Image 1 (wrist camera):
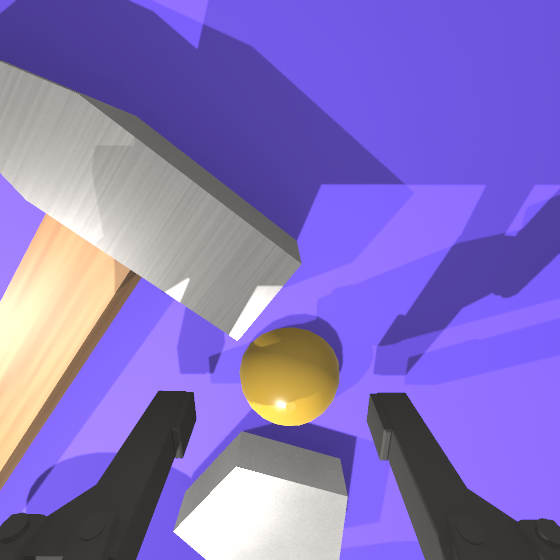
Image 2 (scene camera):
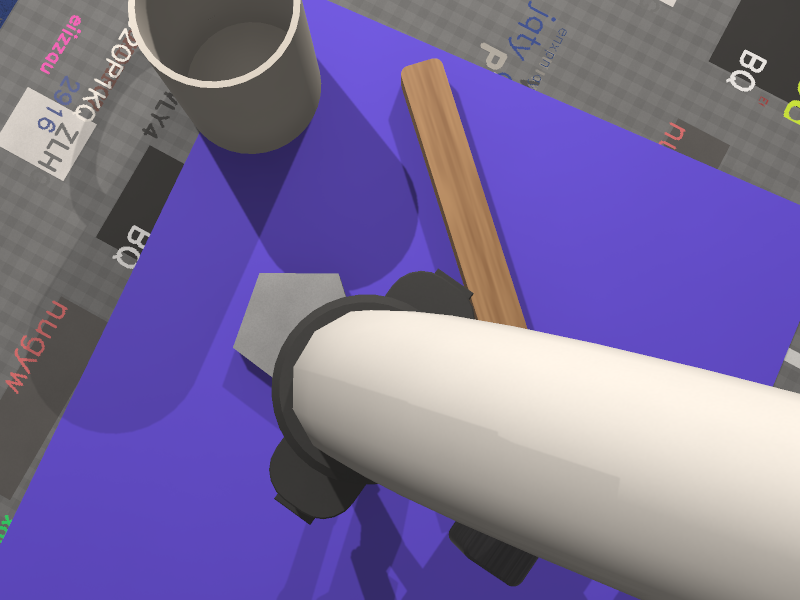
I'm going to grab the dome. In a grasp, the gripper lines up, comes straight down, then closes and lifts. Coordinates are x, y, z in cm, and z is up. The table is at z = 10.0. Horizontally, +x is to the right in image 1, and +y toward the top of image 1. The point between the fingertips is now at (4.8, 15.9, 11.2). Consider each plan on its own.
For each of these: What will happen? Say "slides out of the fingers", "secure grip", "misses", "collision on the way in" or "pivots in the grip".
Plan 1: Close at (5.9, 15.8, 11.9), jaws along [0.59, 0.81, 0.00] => misses
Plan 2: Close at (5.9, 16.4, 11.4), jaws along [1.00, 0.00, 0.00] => slides out of the fingers
